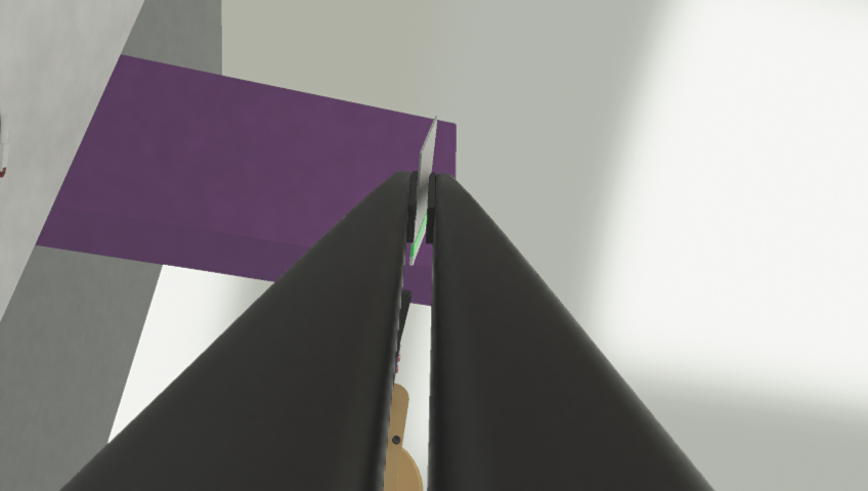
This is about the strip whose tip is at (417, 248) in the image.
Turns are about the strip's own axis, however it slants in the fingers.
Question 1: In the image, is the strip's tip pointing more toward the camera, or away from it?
Away
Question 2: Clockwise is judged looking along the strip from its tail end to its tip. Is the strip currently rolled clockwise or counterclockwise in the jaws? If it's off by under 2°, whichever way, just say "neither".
Clockwise
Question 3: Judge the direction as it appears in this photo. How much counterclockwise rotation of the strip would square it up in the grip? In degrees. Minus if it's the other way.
15
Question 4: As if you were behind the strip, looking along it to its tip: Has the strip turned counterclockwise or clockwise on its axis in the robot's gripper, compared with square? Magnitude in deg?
Clockwise, 15°
